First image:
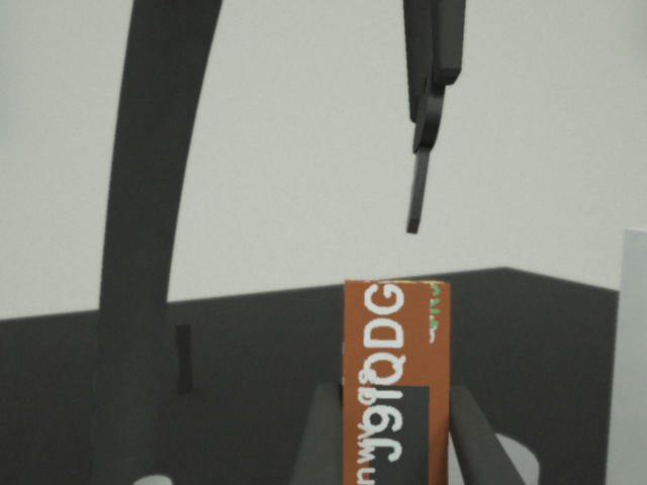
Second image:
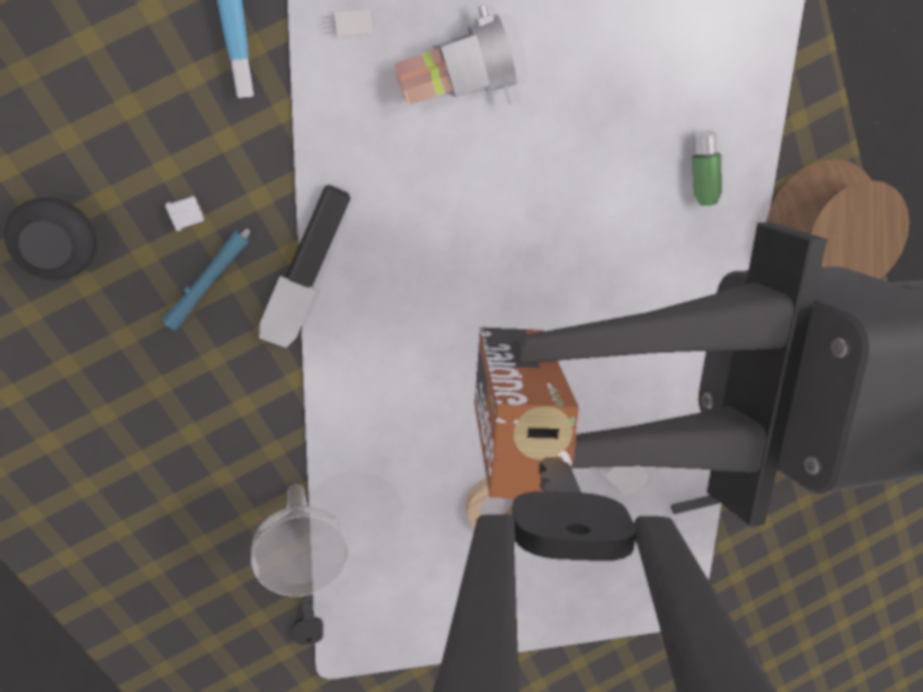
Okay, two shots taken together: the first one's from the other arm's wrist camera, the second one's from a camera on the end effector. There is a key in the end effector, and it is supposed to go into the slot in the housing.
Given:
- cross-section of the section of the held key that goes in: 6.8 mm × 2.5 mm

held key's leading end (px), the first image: [411, 233]
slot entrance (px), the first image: [416, 281]
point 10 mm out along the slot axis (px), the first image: [416, 238]
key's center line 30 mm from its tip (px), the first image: [429, 108]
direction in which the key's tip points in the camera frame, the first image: [-0.15, 0.99, -0.08]
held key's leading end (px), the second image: [550, 462]
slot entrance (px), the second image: [543, 433]
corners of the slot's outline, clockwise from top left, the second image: [527, 426], [559, 428], [558, 439], [526, 438]
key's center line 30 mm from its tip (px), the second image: [572, 524]
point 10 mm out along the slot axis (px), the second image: [550, 454]
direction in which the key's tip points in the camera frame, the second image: [-0.03, -0.21, 0.98]
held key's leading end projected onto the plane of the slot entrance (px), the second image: [542, 438]
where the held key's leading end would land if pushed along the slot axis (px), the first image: [410, 281]
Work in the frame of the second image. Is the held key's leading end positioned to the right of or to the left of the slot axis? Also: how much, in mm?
left, 1 mm
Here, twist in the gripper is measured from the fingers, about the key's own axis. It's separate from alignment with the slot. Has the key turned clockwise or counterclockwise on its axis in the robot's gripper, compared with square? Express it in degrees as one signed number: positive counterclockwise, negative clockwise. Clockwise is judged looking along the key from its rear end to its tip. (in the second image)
-3
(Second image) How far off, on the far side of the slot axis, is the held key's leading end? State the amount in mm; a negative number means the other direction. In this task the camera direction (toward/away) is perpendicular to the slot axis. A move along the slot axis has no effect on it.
1
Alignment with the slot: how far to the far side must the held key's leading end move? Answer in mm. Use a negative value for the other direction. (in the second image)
-1
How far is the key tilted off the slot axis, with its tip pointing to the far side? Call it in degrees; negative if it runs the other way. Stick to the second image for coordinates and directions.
8
